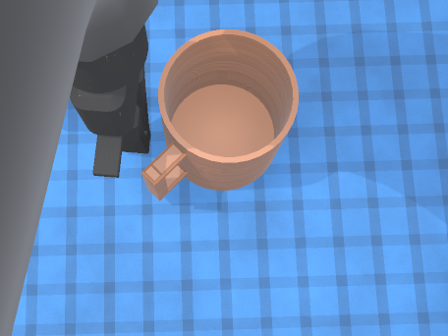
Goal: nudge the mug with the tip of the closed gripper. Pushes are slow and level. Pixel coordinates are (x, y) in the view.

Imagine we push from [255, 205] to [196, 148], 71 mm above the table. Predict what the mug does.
It slides, and turns clockwise by about 25° (seen from above).
